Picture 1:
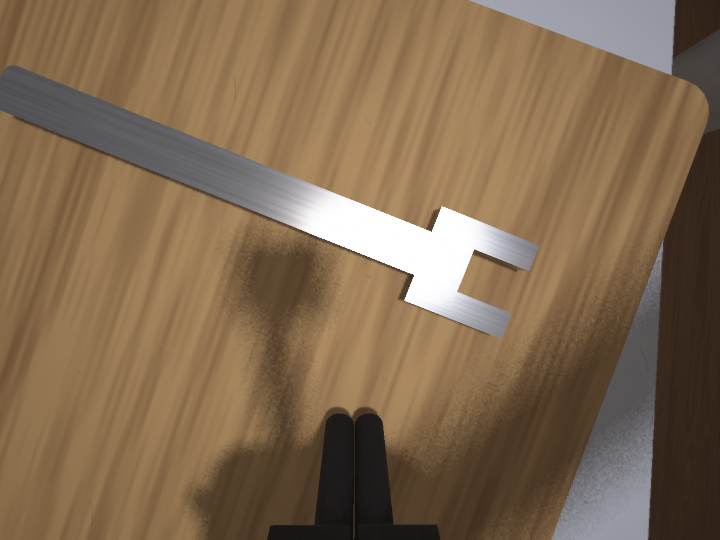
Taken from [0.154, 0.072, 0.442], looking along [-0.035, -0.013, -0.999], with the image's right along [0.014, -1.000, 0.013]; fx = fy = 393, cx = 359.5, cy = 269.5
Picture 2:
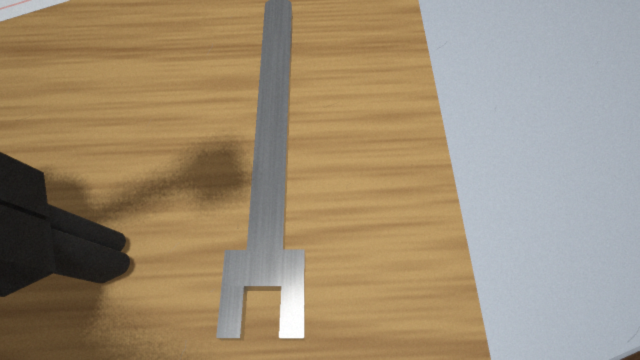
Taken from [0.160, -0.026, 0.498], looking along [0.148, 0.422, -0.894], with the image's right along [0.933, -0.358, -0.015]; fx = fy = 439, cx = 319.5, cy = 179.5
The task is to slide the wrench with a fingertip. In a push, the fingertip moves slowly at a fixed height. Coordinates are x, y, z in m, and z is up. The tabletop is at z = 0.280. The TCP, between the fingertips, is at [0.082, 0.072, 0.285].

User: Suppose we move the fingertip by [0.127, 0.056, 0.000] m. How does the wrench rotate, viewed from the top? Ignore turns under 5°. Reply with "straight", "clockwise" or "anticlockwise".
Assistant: clockwise
